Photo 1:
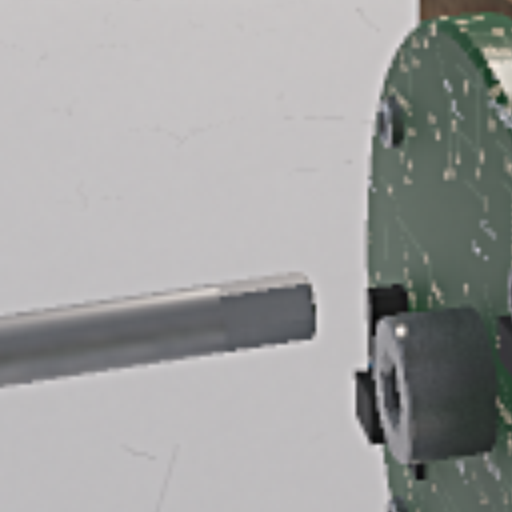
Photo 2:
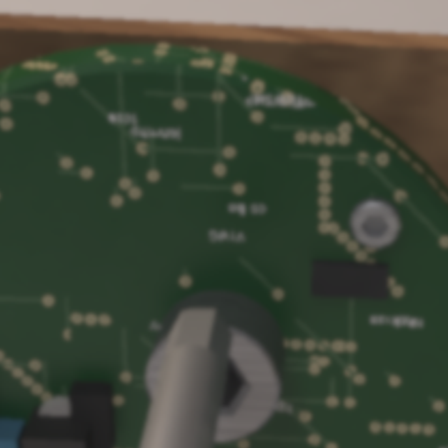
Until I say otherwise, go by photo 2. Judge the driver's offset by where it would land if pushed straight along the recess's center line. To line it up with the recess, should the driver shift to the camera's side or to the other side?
the other side
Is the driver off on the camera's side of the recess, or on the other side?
the camera's side
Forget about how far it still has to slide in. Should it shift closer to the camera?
No
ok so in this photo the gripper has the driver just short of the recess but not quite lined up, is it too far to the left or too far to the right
too far to the left
